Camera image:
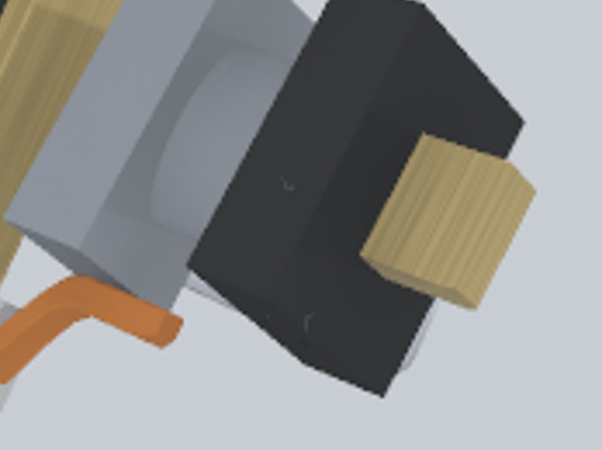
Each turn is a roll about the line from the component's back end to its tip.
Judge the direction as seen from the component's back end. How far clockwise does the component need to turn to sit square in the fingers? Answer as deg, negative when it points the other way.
7
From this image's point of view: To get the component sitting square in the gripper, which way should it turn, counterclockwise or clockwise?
counterclockwise
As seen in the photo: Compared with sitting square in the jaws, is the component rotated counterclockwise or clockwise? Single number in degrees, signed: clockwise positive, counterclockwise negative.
7
